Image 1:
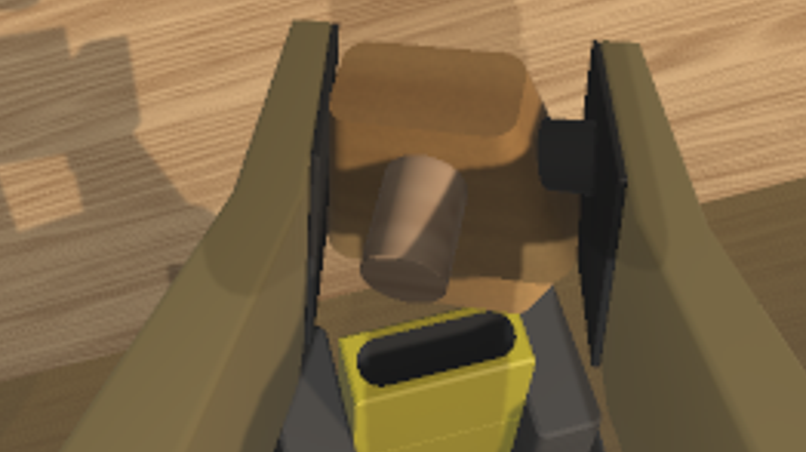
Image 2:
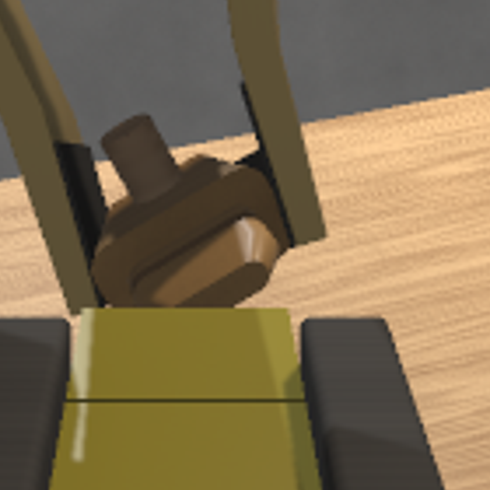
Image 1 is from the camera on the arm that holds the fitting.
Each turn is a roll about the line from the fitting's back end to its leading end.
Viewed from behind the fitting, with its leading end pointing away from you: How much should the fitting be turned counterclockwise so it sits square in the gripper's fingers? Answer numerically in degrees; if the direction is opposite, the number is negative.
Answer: 10
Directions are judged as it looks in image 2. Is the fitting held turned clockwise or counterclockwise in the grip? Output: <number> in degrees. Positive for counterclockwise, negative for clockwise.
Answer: 10
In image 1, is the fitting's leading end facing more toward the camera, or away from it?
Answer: Away
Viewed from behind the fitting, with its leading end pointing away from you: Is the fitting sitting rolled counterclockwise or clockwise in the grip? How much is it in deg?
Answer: Clockwise, 10°
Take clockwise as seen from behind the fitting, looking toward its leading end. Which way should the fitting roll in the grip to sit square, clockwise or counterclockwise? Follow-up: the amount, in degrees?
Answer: Counterclockwise, 10°
